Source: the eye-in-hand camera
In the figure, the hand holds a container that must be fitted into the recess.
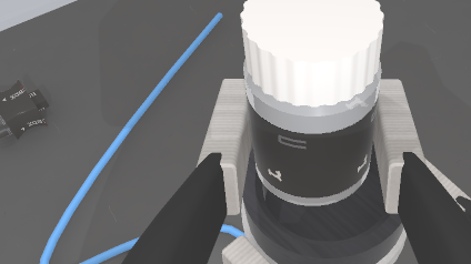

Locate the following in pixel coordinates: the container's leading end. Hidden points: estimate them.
(313, 162)

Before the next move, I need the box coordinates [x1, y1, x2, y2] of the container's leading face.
[263, 126, 361, 203]

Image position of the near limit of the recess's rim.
(327, 238)

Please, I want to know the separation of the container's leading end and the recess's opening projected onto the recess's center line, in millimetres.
8 mm

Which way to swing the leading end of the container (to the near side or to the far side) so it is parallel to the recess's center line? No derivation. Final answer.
far side

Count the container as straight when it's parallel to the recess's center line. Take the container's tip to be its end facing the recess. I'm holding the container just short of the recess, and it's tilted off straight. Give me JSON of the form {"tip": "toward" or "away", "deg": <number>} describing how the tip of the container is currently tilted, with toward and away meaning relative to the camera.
{"tip": "toward", "deg": 4}

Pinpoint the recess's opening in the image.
(327, 178)

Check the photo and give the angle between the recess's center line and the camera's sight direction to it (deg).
32°

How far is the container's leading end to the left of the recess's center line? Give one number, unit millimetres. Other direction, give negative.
4

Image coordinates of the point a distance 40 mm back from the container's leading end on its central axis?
(312, 50)

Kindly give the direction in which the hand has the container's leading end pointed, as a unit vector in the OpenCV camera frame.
[-0.04, 0.63, 0.77]

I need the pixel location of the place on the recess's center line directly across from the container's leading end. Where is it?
(328, 163)

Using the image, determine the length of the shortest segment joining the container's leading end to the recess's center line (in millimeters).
4 mm
